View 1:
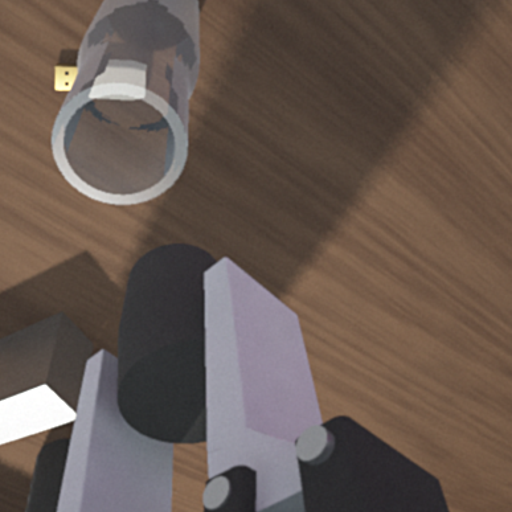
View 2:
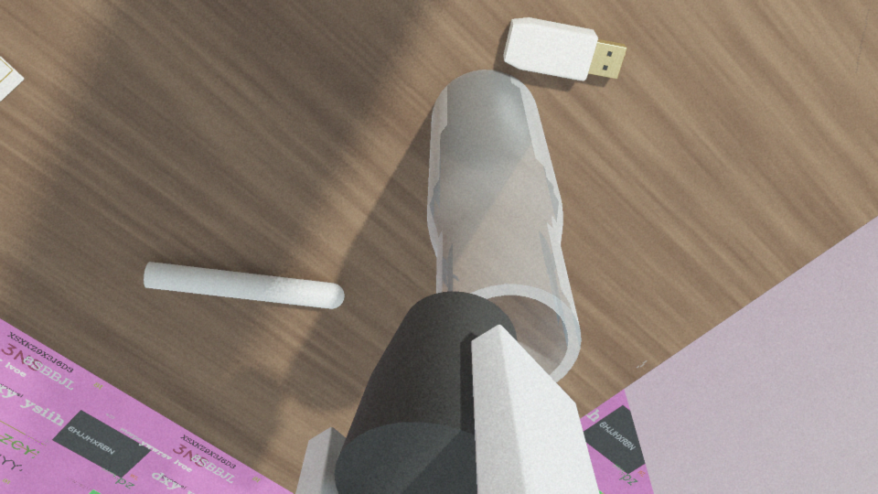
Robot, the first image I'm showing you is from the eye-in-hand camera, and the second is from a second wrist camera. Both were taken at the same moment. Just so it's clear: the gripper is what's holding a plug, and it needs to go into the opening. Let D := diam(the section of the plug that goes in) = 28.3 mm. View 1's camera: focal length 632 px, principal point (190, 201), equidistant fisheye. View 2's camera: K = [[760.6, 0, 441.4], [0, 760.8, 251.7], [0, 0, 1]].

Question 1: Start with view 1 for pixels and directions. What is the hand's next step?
Tilt the plug's tail end 7° left and 3° to the far side, pivoting on its leading end. Move the plug 18 mm left and 20 mm to the near side. Then slide it straight in.
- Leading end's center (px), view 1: (175, 282)
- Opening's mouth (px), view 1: (118, 146)
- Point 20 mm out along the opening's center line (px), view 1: (109, 187)
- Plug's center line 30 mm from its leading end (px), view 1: (190, 372)
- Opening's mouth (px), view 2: (507, 344)
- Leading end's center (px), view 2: (458, 338)
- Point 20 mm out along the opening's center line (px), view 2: (513, 402)
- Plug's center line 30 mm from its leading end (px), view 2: (435, 458)
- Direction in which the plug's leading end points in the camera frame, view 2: [0.14, -0.55, 0.82]
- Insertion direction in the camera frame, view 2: [0.01, -0.53, 0.84]
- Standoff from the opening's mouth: 27 mm
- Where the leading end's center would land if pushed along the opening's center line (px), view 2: (457, 261)
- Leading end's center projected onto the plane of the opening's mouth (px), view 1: (177, 218)
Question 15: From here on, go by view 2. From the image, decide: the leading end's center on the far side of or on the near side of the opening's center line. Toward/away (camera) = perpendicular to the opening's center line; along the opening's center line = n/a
Near side
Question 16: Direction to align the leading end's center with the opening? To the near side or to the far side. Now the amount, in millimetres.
Far side, 25 mm
